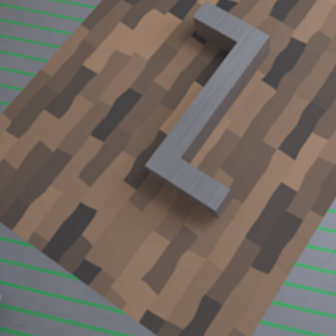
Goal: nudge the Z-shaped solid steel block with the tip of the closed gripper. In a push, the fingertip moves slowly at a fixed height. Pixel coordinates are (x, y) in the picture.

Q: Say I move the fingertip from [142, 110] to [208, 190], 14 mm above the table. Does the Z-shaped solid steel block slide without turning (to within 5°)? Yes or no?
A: No

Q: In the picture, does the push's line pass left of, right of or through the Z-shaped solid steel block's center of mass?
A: Left of it
